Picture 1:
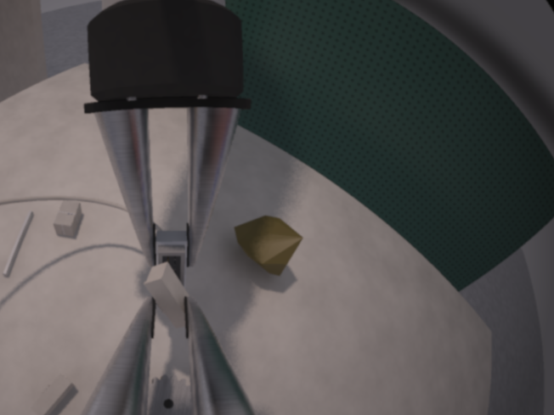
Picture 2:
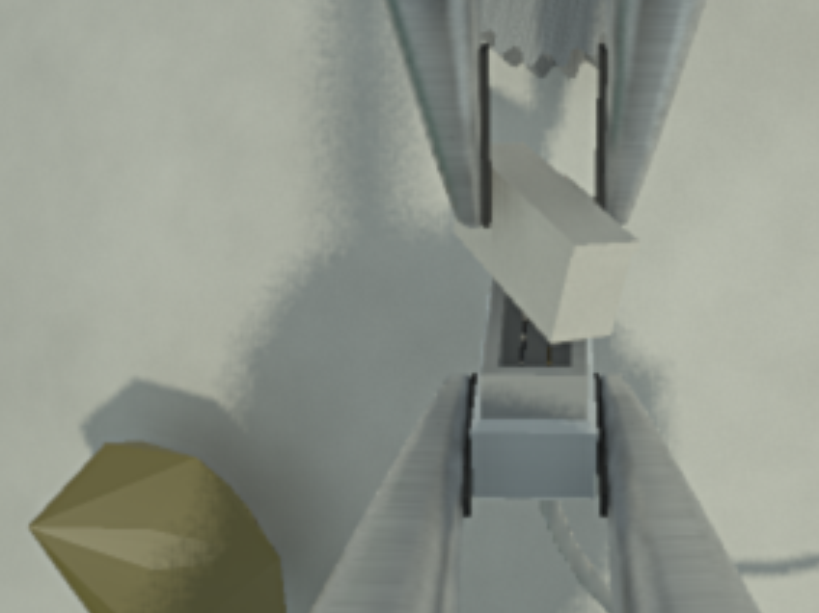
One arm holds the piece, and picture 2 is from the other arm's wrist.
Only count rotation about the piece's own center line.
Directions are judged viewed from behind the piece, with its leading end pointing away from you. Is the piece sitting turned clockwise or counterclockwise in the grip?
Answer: counterclockwise

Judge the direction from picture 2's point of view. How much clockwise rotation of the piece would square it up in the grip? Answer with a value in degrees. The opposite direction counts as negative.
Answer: 29

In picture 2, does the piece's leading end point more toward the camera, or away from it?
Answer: away

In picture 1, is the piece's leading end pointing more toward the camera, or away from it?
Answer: away

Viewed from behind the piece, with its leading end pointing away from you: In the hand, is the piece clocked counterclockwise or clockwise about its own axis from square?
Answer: counterclockwise
